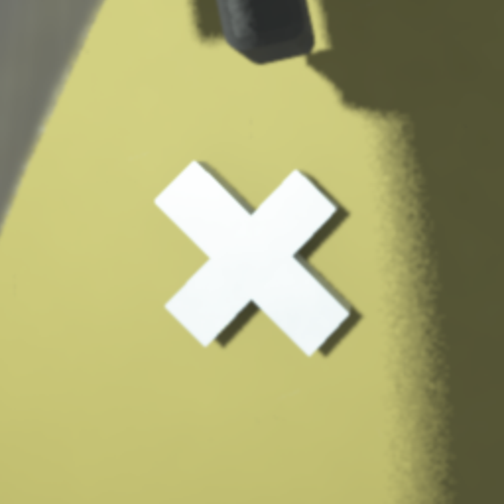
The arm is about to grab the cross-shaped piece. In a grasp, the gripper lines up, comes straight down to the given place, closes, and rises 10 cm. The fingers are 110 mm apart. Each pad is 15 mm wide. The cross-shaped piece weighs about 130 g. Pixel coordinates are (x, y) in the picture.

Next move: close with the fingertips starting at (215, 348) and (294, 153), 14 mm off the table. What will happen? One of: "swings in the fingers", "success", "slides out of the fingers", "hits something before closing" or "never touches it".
success
